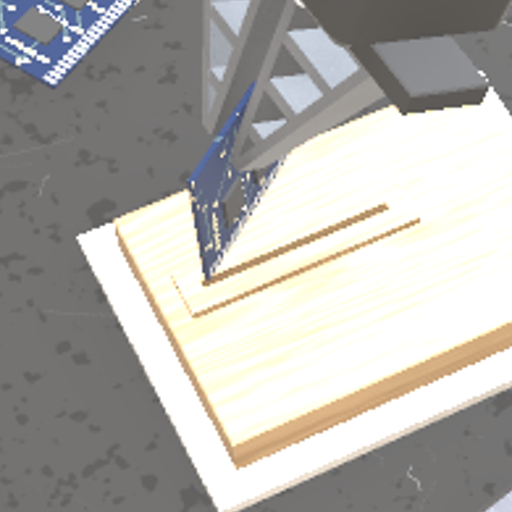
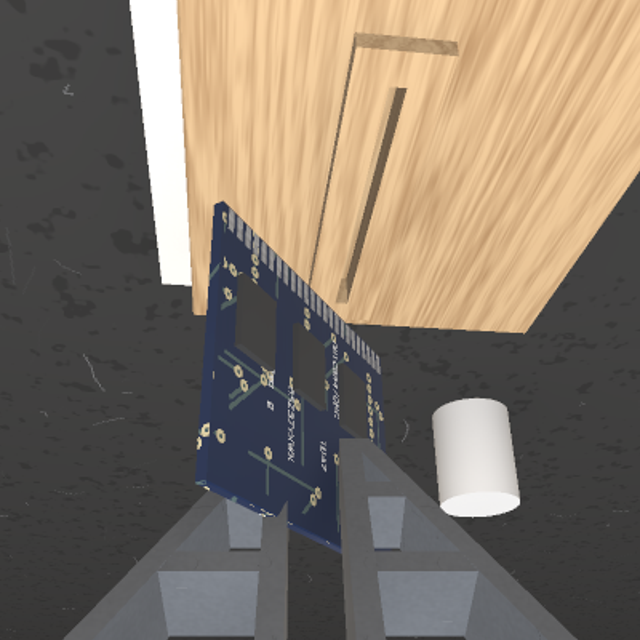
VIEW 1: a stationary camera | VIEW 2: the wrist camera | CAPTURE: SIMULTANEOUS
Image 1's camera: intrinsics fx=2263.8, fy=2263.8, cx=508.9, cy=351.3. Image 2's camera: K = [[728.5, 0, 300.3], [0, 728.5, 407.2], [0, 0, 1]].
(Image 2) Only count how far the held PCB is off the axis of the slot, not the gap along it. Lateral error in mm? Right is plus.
-9 mm
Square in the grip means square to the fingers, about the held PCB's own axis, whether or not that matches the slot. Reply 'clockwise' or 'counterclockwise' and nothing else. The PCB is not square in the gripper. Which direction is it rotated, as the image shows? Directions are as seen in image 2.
counterclockwise
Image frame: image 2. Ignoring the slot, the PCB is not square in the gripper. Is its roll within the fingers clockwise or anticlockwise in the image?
Anticlockwise
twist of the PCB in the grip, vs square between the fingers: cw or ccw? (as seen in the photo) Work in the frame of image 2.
ccw
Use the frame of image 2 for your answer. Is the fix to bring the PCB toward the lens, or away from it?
Toward the lens, 4 mm.
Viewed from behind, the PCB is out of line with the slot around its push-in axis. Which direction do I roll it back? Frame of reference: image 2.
Clockwise
